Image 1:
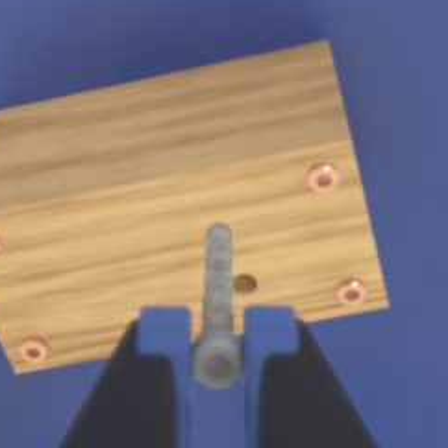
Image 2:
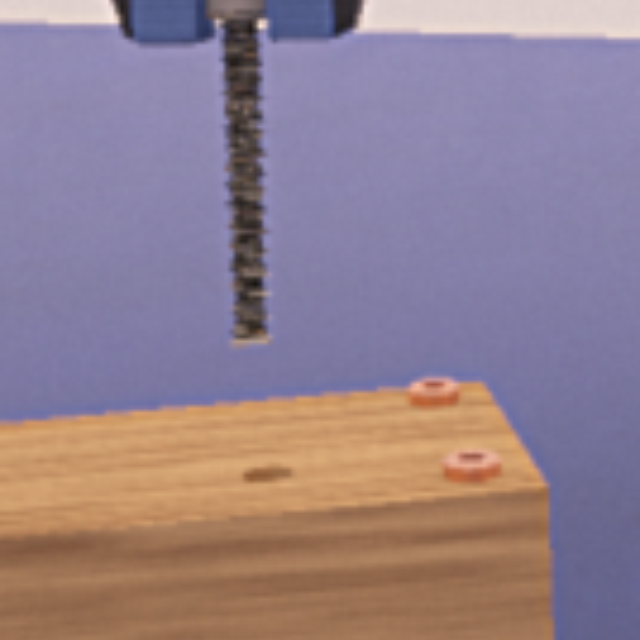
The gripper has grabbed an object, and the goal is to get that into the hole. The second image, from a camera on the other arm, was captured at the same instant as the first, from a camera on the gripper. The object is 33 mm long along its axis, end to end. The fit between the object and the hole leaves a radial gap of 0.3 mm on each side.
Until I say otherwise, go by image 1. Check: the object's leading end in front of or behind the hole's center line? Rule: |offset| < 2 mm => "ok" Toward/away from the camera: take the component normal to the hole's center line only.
In front

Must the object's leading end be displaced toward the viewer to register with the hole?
No

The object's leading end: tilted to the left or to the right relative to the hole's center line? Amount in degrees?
0.4 deg left

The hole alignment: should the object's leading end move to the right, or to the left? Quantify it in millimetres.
3.9 mm right

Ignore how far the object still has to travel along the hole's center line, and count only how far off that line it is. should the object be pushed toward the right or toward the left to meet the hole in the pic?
toward the right

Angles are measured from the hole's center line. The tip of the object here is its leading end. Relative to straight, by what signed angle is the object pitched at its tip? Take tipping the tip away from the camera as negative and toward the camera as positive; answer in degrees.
-12.9°

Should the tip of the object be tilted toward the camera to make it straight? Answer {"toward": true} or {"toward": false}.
{"toward": true}
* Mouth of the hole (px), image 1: x=244, y=284
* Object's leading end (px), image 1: x=218, y=233
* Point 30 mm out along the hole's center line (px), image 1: x=248, y=443
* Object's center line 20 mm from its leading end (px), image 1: x=218, y=305
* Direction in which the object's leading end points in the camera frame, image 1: [0.01, -0.20, 0.98]
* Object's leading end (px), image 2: x=251, y=344
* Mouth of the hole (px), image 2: x=267, y=474
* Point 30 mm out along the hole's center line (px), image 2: x=237, y=121
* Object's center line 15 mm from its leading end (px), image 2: x=245, y=180
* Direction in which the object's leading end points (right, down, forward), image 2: [0.02, 0.99, 0.14]
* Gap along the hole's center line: 7.3 mm
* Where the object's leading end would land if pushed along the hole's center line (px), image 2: x=257, y=420
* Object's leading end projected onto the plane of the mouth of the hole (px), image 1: x=219, y=202

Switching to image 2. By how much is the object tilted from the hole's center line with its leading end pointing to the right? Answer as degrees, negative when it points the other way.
-3.0
